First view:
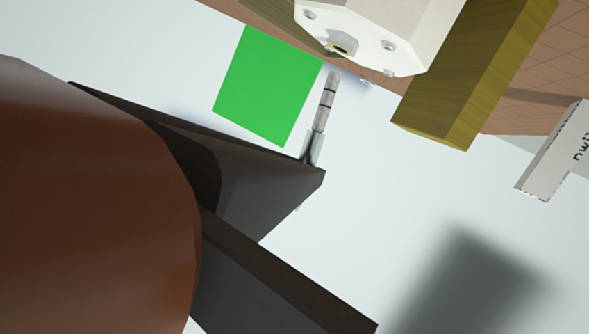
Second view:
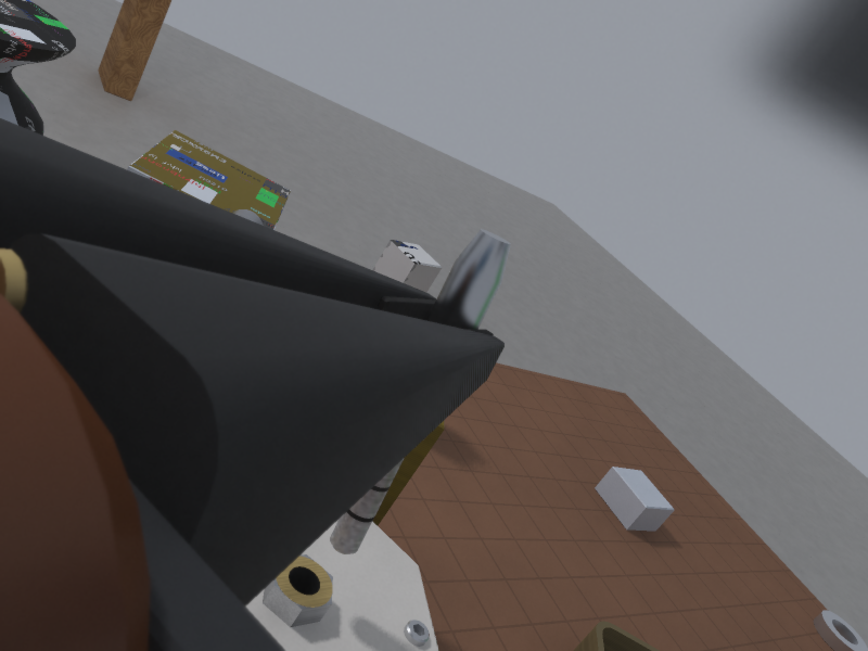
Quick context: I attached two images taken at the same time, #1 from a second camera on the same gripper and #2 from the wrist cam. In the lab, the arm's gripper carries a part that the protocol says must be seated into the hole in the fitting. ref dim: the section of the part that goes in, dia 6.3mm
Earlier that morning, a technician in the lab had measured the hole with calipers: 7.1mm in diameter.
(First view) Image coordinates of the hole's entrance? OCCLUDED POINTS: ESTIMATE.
[340, 49]

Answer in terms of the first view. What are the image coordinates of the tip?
[336, 71]

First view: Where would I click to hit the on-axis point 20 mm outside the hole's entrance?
[320, 91]

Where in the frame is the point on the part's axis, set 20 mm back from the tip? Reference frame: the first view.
[322, 112]

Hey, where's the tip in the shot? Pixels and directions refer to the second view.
[342, 547]

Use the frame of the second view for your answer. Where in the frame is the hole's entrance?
[304, 580]

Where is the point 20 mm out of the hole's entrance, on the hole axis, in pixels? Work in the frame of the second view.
[349, 512]

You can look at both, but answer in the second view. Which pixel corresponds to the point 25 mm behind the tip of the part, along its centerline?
[391, 447]

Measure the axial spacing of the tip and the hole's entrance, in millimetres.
8

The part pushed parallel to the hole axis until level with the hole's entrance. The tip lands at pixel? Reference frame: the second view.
[324, 573]

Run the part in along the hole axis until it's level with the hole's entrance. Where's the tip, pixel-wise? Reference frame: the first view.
[344, 54]

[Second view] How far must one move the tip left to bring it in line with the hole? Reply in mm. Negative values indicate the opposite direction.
+3

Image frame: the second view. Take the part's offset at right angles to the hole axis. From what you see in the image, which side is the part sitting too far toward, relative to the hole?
The right

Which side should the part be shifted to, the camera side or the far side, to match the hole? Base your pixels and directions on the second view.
The camera side, 5 mm.

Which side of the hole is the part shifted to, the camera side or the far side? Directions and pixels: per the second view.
The far side, 5 mm.

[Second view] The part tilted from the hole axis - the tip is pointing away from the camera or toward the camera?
Toward

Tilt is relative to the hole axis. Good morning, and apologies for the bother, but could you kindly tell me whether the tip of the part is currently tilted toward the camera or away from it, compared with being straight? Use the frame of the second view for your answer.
Toward

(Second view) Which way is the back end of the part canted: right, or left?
It's canted left.

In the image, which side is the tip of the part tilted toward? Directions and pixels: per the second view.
Right
